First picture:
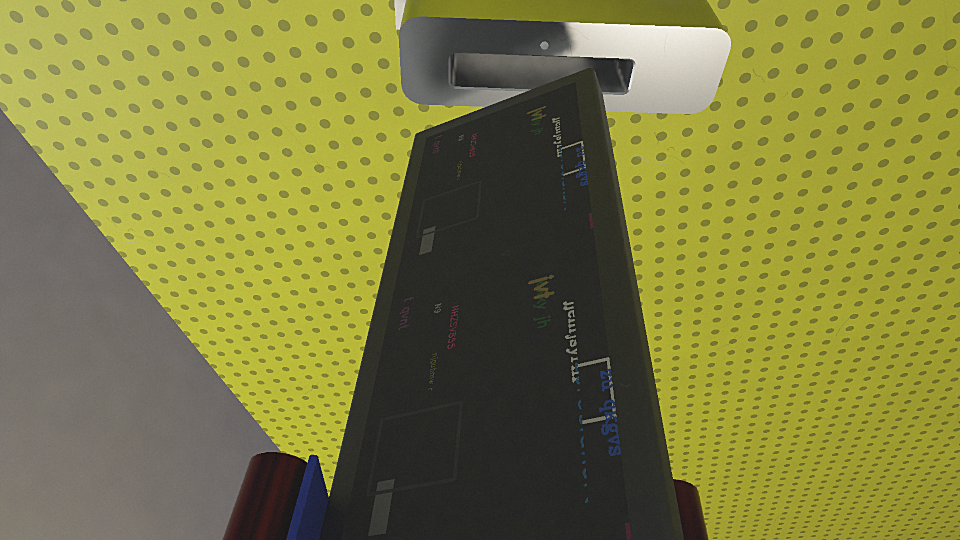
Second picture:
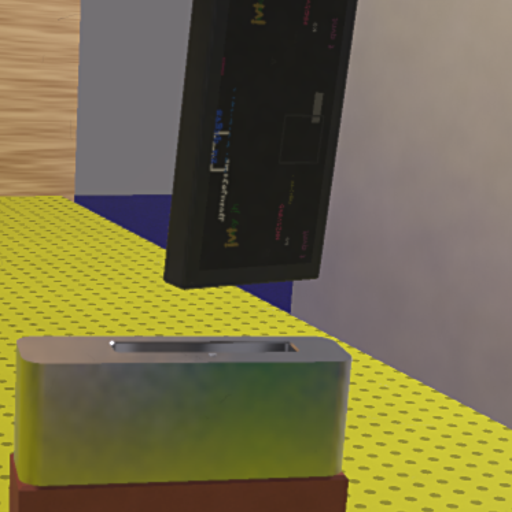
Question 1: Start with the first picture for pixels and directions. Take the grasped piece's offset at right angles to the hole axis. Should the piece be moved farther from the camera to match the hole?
No
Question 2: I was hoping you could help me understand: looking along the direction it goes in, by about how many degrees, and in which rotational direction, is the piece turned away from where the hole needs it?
26° counterclockwise
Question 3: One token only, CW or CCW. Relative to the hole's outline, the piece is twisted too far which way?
CCW
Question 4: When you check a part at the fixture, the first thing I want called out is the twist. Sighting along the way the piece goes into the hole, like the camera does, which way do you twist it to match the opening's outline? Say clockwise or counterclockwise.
clockwise
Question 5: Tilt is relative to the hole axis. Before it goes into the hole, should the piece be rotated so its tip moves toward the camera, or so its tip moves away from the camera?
It should be rotated so its tip moves toward the camera.
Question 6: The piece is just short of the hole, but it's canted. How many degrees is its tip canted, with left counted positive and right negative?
-3°
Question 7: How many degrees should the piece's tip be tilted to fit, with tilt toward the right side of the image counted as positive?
-3°
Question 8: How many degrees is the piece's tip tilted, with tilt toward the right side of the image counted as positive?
3°
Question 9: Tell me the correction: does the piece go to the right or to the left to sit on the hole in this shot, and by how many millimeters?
To the right, 10.2 millimeters
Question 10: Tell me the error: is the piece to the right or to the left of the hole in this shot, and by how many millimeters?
To the left, 10.2 millimeters
